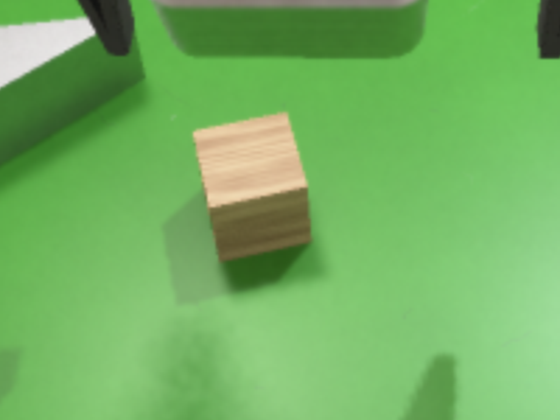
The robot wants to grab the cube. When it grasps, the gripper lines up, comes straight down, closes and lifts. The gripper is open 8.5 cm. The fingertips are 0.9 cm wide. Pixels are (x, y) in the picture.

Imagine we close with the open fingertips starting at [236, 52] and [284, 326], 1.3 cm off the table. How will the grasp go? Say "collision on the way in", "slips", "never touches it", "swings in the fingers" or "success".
success
